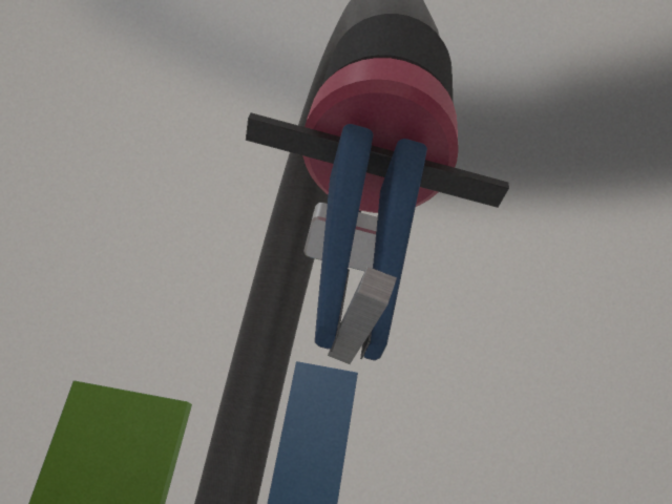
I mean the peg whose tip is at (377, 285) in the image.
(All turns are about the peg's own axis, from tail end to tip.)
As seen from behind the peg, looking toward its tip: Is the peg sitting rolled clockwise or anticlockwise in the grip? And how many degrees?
8° anticlockwise

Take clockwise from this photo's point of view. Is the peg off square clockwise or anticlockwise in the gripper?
clockwise
